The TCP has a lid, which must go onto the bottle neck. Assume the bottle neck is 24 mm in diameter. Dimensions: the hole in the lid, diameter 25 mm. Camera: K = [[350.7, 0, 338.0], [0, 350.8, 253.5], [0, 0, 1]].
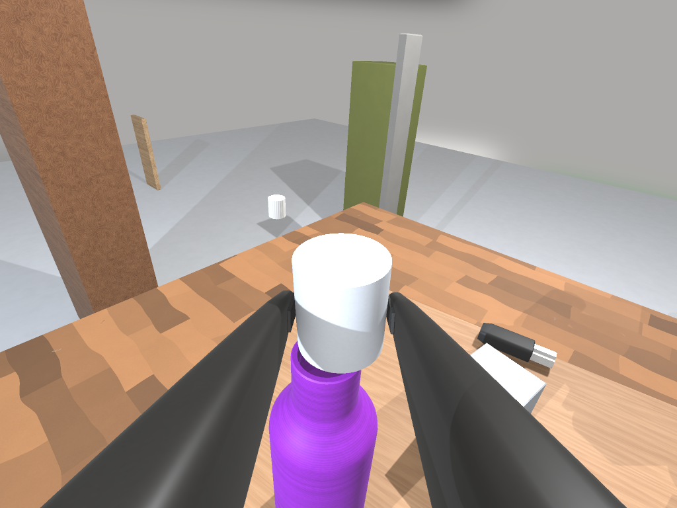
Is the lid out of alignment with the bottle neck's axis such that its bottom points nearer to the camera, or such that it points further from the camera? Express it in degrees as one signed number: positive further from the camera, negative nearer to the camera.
2
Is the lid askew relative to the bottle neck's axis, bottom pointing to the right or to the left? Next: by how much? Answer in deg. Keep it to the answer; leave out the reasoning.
Right, 2°
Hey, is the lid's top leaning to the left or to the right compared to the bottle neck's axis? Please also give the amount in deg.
Left, 2°
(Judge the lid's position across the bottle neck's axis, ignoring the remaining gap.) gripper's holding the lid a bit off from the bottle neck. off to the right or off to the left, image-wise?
to the right
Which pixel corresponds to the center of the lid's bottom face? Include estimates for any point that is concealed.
(340, 339)
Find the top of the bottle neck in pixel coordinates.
(326, 353)
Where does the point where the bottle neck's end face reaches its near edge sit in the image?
(324, 382)
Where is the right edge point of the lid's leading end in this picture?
(382, 340)
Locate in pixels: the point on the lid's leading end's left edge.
(298, 337)
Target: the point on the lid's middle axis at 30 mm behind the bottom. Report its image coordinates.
(341, 262)
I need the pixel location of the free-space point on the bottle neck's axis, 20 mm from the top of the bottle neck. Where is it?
(329, 306)
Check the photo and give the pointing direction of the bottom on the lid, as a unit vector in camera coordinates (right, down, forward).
[-0.01, 0.84, 0.54]
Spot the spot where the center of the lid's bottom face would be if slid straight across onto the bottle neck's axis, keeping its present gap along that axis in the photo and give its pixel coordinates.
(327, 338)
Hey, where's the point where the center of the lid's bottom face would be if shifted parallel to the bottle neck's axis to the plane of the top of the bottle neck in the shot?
(339, 353)
